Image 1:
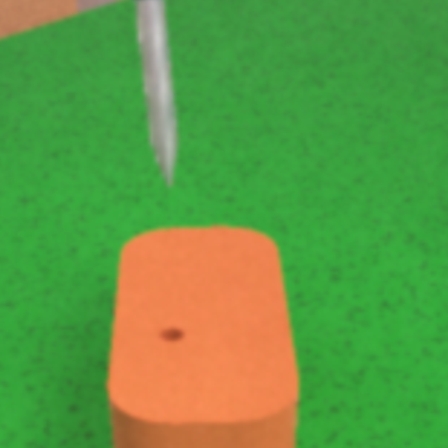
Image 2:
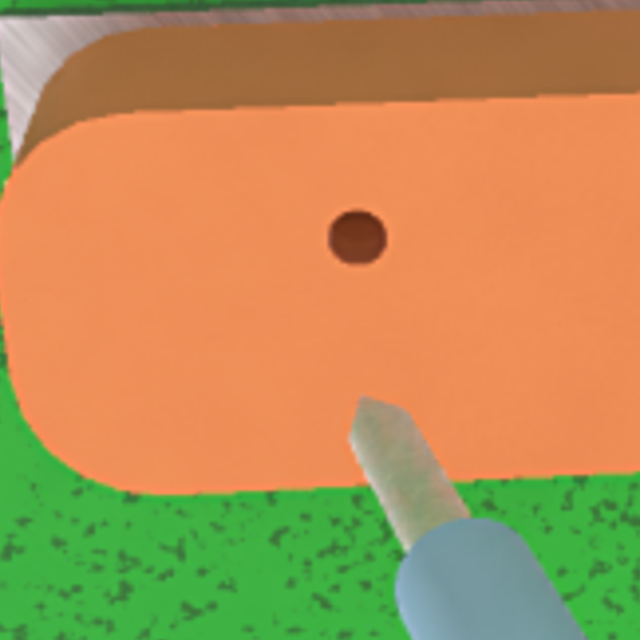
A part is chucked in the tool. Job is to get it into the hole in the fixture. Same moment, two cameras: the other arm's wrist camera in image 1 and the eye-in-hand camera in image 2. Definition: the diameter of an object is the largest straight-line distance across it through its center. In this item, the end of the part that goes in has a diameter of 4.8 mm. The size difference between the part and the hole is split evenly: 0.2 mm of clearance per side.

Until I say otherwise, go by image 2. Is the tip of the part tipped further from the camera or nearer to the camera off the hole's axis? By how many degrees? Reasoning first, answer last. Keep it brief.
Tip at (363,399)
30 mm back along its center line: (457,567)
If it were straight, that would be at (367,608)
The difference has a component of 34.9 px nearer to the camera
At about 13.68 px/mm, that's 34.9 / 13.68 = 2.6 mm
Its back end leans asin(2.6 / 30) = 5° that way, so its tip points further from the camera
Answer: Further, 5°

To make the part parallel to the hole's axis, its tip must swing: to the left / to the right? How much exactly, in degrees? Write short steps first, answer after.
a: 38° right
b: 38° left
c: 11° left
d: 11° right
Tip at (363,399)
30 mm back along its center line: (457,567)
If it were straight, that would be at (367,608)
The difference has a component of 90.3 px to the right
At about 16.04 px/mm, that's 90.3 / 16.04 = 5.6 mm
Its back end leans asin(5.6 / 30) = 11° that way, so its tip points to the left
Answer: d
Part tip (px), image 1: (169,186)
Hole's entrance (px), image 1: (171,334)
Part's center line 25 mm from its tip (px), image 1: (152,34)
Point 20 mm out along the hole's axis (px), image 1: (168,242)
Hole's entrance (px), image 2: (357,238)
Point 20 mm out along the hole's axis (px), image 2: (358,333)
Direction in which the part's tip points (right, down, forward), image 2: [-0.27, -0.41, 0.87]
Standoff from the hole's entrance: 30.7 mm
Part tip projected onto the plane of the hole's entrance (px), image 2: (360,244)
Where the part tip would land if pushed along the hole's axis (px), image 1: (174,334)

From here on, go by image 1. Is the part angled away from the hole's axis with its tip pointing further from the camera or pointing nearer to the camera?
Nearer

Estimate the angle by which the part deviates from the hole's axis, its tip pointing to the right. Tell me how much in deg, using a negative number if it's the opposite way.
+4

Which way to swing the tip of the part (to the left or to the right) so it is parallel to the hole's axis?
Left
